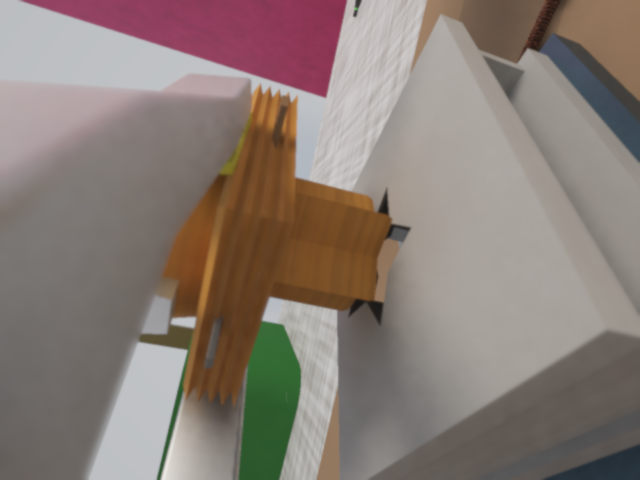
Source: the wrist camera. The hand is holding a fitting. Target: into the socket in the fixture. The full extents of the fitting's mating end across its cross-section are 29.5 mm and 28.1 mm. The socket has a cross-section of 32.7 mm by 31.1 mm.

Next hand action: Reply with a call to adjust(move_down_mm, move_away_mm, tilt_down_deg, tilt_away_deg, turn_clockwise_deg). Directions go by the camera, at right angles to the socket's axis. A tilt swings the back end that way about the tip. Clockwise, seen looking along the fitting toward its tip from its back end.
adjust(0.5, -0.1, 0, -1, 11)
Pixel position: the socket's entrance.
(373, 259)
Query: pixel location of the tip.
(366, 255)
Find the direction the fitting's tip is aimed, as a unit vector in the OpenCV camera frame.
[0.95, 0.22, 0.20]
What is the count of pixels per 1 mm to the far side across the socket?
1.5
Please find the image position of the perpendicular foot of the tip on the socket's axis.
(365, 257)
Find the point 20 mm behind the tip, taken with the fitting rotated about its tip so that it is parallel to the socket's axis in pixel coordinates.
(285, 236)
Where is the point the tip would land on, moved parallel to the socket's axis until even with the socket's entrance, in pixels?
(374, 257)
